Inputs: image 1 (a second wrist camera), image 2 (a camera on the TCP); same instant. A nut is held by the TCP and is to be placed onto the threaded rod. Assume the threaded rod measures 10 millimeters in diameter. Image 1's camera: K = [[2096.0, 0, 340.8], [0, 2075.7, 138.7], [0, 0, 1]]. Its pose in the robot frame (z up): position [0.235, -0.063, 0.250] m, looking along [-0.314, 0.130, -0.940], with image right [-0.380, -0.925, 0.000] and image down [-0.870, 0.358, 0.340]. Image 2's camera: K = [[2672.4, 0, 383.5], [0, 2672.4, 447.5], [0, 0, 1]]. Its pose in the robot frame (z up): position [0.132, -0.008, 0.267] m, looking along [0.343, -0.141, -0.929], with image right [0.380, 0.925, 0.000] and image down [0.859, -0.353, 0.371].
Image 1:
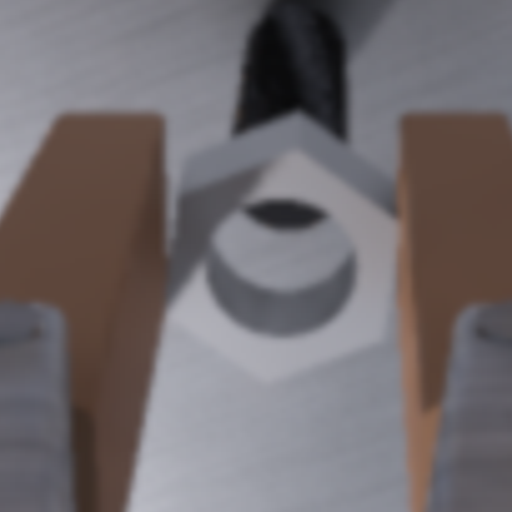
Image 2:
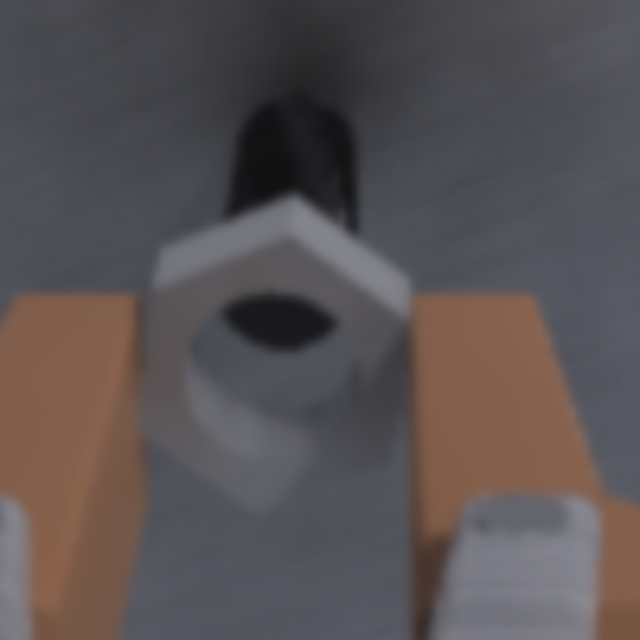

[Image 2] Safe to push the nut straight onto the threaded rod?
Yes. It's lined up and straight, so slide it straight on.
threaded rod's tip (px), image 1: (287, 177)
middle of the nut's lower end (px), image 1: (284, 224)
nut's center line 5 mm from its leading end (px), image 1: (282, 250)
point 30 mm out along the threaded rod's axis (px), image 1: (276, 338)
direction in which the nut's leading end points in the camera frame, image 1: [0.00, -0.34, 0.94]
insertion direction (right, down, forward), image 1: [0.00, -0.34, 0.94]
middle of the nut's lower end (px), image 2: (278, 331)
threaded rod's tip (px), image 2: (283, 285)
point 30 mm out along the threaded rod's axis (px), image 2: (265, 449)
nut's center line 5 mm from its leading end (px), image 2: (275, 357)
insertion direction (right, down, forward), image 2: [0.00, -0.37, 0.93]
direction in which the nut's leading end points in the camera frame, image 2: [0.00, -0.37, 0.93]
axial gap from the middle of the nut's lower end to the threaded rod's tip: 9.6 mm
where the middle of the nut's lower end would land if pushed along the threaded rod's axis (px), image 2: (283, 284)
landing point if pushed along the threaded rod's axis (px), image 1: (287, 179)
